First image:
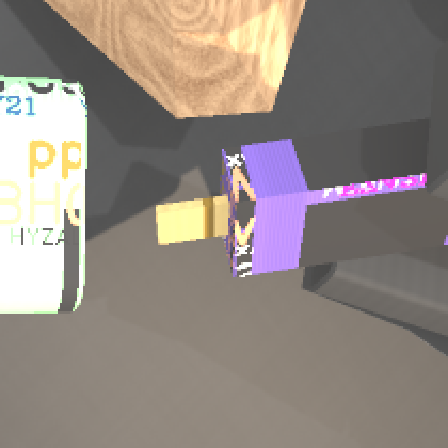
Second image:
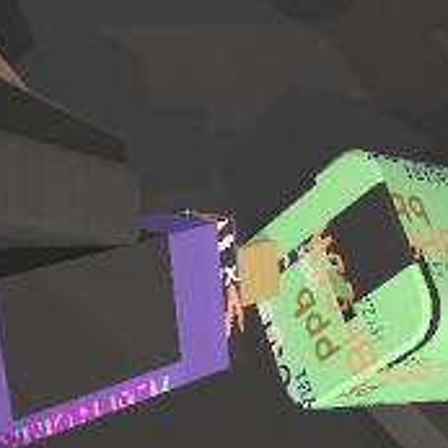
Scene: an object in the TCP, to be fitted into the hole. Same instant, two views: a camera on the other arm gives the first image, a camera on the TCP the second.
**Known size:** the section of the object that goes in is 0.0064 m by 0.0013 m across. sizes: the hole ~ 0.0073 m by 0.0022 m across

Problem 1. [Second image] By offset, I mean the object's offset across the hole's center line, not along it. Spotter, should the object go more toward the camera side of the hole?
No
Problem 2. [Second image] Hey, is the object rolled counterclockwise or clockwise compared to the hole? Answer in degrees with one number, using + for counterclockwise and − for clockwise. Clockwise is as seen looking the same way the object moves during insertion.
-38.5
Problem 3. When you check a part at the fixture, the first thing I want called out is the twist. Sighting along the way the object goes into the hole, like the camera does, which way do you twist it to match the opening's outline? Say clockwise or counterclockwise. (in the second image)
counterclockwise
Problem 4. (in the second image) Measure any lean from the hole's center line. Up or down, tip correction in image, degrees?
Down 16.0°
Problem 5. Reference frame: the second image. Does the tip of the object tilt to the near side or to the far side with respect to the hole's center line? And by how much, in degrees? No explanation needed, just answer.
1.2 degrees to the near side
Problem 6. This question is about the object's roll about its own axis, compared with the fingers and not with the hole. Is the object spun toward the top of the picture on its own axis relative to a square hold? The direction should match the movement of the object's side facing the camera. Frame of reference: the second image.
no
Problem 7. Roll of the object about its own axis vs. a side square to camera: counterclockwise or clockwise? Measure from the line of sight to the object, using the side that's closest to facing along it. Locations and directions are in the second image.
clockwise
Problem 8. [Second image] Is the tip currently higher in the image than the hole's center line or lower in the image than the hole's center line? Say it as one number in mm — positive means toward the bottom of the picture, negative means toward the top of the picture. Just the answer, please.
-3
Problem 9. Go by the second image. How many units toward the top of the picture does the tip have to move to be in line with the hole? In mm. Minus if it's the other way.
-3
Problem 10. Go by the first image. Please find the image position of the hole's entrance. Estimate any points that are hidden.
(67, 208)
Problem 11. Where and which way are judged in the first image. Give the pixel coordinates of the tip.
(157, 225)
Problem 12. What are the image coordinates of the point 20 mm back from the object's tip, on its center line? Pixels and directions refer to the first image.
(318, 201)
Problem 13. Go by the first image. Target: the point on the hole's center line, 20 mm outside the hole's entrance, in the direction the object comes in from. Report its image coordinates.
(227, 211)
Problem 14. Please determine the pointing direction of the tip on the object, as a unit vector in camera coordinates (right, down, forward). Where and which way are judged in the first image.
[-0.99, 0.15, -0.01]
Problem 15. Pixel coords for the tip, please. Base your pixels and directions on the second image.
(274, 266)
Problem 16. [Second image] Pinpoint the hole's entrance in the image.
(340, 292)
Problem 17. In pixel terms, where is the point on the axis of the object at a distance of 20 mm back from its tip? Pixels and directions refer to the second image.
(126, 311)
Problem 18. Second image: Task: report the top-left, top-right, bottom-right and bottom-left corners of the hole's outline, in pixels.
(324, 269), (335, 261), (356, 314), (344, 323)
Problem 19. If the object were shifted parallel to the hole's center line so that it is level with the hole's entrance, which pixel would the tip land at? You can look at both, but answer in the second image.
(345, 271)
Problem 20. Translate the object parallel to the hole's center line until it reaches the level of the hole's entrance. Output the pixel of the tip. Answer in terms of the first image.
(64, 224)
